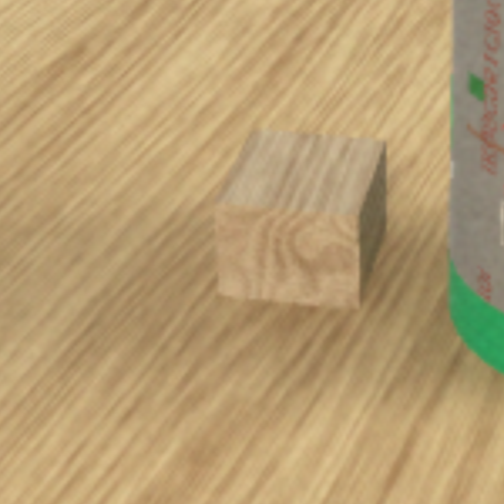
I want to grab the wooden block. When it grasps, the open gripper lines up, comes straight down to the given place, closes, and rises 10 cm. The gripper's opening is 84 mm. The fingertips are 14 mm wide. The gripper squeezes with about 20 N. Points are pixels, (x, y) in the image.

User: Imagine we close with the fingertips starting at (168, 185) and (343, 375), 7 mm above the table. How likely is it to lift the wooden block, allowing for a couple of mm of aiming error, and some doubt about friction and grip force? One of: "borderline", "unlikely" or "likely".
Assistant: unlikely
